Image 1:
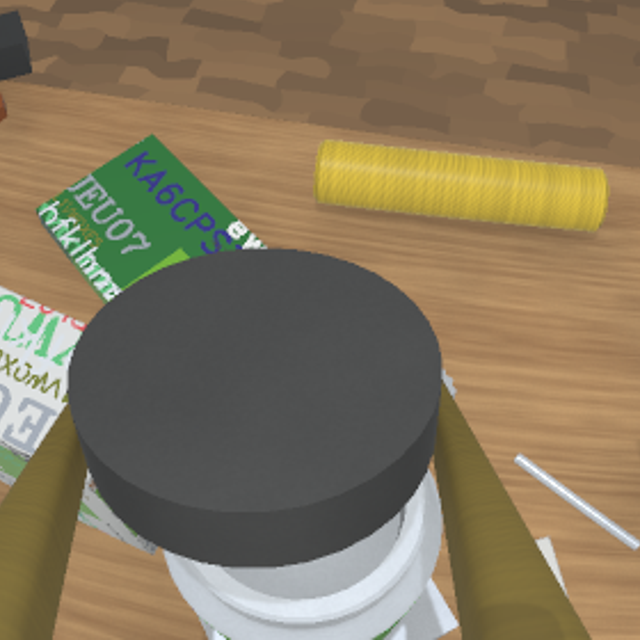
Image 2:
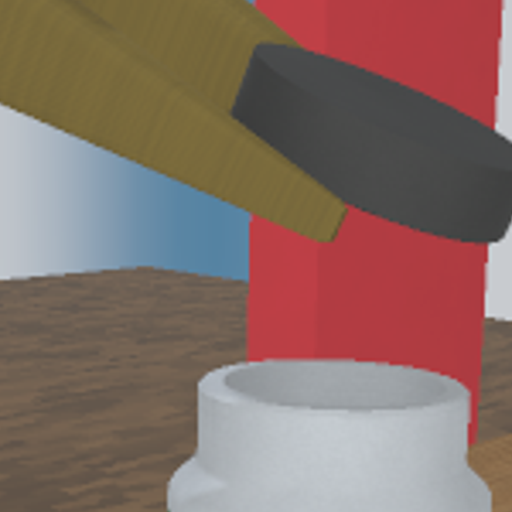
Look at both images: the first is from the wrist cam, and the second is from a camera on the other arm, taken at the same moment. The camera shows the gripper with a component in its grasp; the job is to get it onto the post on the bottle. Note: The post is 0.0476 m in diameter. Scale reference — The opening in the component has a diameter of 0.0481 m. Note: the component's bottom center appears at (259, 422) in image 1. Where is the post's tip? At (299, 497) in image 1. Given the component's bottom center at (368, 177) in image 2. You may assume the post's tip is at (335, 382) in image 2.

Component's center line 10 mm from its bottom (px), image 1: (254, 375)
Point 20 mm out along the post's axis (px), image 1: (296, 466)
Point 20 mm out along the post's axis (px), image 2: (339, 268)
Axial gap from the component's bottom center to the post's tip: 35.4 mm
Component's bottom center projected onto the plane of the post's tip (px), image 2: (359, 380)
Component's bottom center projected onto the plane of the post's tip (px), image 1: (270, 485)

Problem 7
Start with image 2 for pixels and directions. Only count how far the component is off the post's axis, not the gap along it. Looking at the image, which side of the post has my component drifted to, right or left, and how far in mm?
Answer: Right, 4.3 mm

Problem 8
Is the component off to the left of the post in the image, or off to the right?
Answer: It's off to the right.

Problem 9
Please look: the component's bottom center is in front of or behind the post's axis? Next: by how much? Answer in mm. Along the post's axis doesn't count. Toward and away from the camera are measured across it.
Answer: 3.7 mm behind

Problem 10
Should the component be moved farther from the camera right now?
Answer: No

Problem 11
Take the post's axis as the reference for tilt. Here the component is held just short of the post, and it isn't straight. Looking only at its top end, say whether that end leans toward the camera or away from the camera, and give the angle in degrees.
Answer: Toward the camera, 9°

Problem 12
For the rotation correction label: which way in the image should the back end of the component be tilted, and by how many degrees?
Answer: Left, 19°

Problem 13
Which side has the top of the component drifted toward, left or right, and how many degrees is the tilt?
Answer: Right, 19°

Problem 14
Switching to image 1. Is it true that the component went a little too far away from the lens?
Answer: Yes

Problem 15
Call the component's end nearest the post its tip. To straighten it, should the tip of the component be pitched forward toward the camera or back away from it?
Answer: The tip should be pitched back away from the camera.

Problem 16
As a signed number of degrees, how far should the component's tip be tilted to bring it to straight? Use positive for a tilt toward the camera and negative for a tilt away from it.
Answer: -21°
